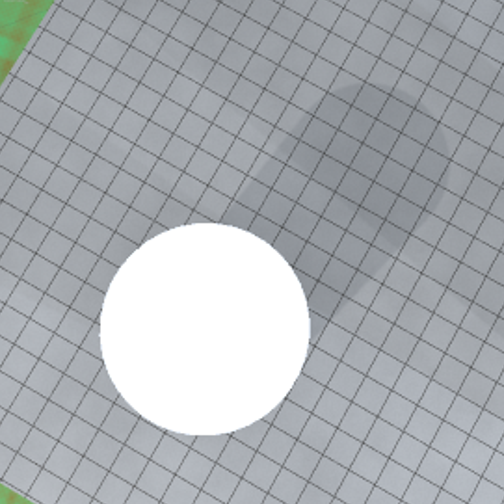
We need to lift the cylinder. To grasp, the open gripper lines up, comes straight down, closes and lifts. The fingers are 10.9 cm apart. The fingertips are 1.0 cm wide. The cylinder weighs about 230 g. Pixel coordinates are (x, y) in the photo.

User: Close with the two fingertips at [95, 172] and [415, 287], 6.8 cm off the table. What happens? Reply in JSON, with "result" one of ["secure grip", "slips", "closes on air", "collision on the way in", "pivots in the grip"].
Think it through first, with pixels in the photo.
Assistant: Way in: clear.
The fingers overlap it by 2.8 cm from their tips.
They meet a corner or a slope.
That's too steep for friction to hold.
Answer: {"result": "slips"}
